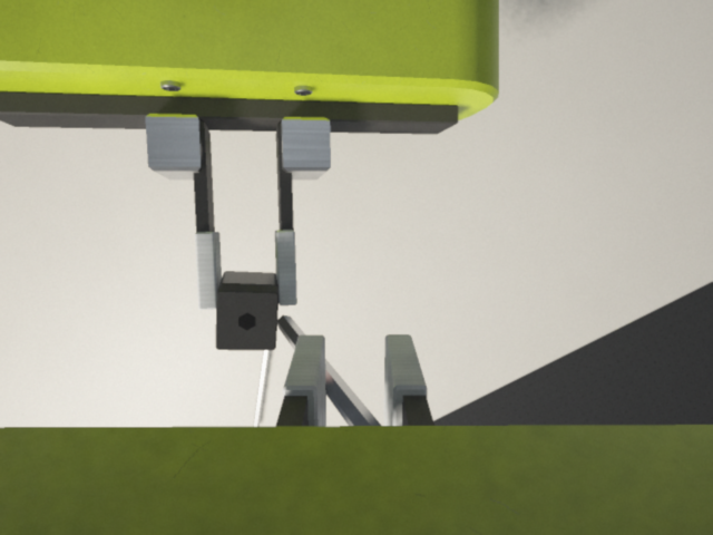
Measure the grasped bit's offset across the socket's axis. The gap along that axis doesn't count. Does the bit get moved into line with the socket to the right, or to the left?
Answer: left

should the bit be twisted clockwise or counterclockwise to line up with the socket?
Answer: clockwise

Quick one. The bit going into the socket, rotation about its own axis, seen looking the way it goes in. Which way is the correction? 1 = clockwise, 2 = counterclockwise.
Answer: 1

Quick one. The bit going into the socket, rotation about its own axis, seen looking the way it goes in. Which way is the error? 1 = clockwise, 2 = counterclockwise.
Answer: 2

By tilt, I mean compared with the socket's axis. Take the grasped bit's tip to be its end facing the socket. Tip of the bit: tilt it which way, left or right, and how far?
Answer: 12° to the right

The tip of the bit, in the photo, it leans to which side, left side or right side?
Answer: left
